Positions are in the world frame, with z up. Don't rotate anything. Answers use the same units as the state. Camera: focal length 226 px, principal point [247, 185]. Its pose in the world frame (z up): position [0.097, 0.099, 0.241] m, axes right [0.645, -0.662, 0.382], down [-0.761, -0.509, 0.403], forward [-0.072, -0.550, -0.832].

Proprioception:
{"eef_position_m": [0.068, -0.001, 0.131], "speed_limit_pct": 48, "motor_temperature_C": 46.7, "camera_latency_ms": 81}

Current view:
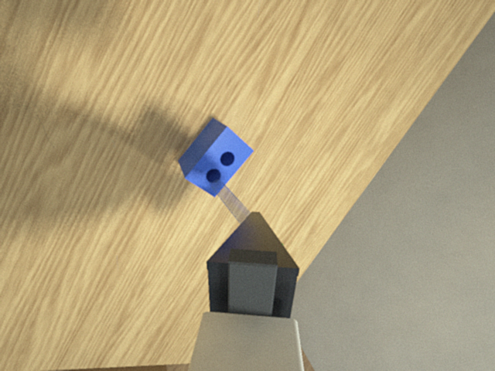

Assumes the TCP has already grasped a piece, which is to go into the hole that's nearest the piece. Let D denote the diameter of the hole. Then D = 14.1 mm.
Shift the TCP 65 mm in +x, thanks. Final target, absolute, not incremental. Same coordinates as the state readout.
[0.133, -0.001, 0.131]
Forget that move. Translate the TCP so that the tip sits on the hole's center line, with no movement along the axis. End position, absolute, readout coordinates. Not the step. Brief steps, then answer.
Now at [0.068, -0.001, 0.131]
Move by [0.004, 0.005, 0.000]
x: 0.068 + 0.004 = 0.072
y: -0.001 + 0.005 = 0.004
z: 0.131 + 0.000 = 0.131
So: [0.072, 0.004, 0.131]
